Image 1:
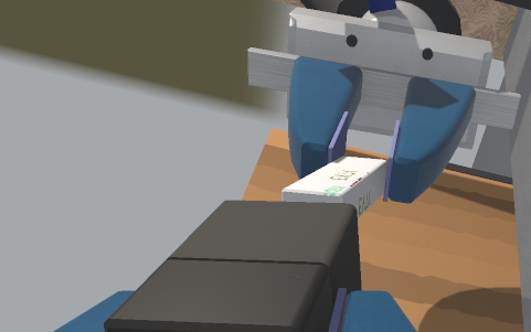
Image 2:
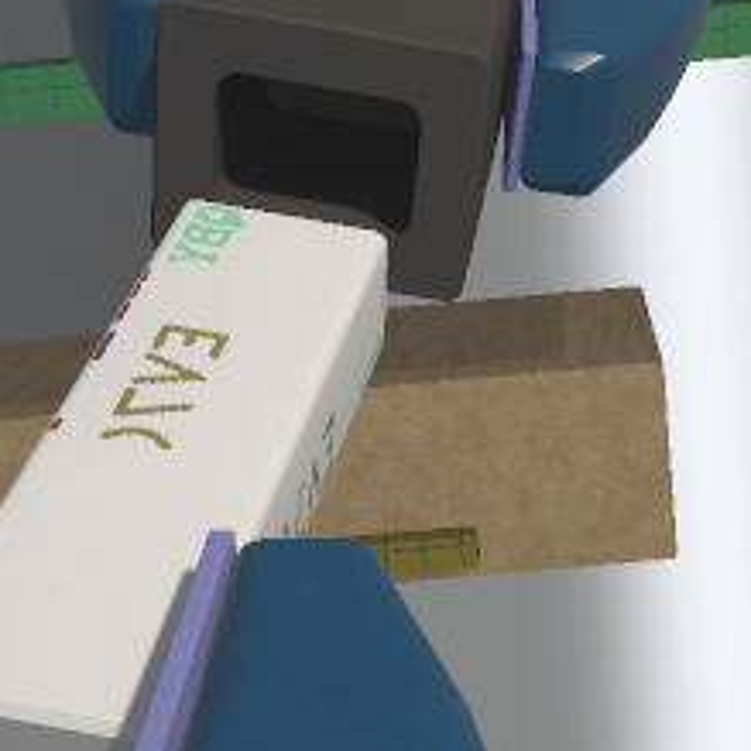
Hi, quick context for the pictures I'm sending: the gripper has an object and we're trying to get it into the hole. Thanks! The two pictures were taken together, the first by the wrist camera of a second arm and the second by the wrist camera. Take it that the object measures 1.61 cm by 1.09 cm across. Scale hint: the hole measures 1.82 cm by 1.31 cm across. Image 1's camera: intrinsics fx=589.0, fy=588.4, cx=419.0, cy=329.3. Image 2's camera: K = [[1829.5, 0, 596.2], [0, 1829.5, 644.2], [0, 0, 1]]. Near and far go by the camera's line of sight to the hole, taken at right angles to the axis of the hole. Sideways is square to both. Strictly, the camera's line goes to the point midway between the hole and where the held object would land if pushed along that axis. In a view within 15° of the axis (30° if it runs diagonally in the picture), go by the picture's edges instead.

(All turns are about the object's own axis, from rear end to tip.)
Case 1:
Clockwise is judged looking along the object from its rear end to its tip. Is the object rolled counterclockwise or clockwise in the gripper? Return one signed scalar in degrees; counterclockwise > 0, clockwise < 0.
-6
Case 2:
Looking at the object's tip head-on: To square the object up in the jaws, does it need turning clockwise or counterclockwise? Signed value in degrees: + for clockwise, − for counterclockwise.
+6
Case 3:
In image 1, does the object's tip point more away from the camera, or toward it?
Toward
